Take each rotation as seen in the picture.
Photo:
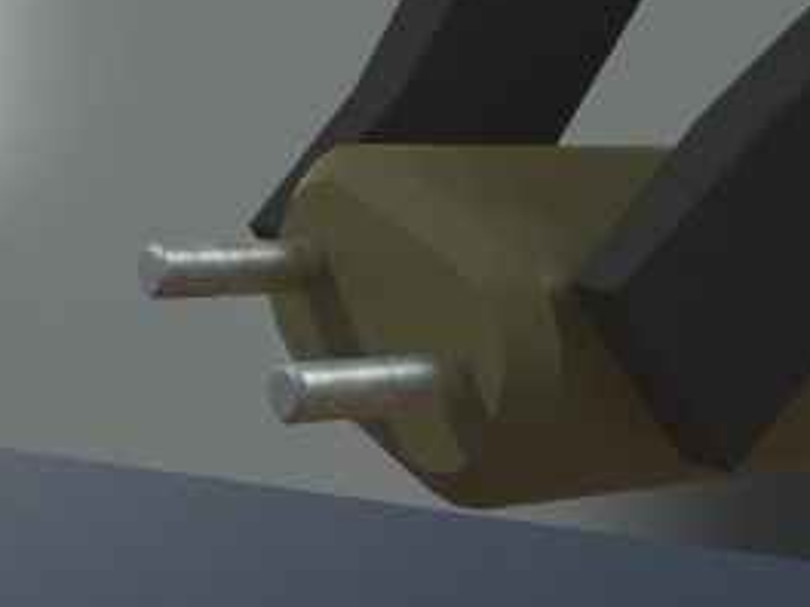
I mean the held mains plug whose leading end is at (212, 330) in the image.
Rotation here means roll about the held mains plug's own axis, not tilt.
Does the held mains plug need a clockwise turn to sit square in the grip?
no
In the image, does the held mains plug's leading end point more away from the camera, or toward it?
toward
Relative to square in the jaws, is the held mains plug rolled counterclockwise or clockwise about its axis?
clockwise
